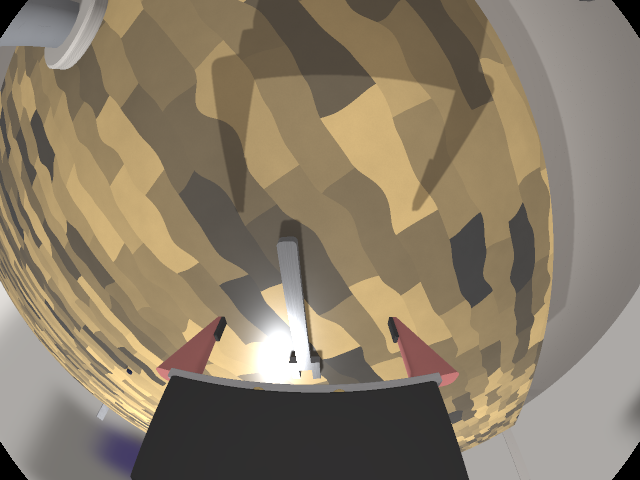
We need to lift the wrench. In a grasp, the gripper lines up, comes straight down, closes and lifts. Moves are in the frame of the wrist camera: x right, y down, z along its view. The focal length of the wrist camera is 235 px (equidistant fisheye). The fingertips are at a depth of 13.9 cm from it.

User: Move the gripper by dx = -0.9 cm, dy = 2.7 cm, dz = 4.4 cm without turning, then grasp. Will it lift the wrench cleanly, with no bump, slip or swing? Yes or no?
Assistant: No

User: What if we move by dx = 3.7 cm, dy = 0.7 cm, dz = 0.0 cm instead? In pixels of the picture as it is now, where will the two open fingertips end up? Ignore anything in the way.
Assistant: (281, 333) and (437, 324)
